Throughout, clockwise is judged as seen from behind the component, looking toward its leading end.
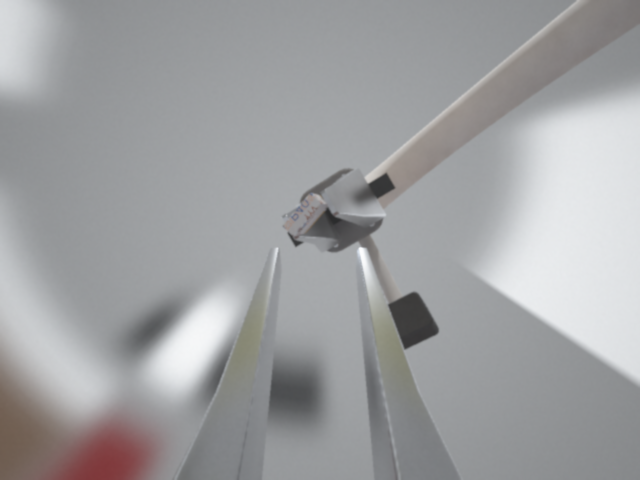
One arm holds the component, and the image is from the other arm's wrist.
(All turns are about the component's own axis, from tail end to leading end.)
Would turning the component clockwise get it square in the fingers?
No

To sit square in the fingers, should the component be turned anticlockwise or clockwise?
Anticlockwise
